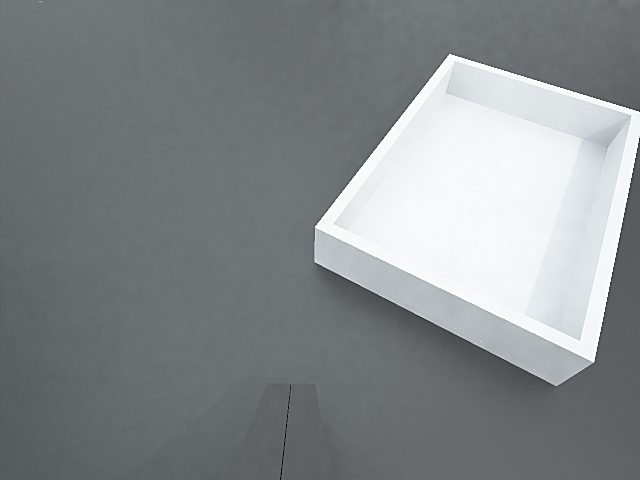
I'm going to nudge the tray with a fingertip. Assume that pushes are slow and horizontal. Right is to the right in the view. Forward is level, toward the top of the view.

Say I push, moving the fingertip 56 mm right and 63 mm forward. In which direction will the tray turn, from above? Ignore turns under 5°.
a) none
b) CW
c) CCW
a

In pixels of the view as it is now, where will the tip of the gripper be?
(458, 219)

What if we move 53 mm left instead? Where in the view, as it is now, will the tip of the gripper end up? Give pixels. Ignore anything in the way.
(86, 406)

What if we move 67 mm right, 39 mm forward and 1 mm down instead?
(507, 281)

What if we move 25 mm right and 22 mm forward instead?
(381, 328)
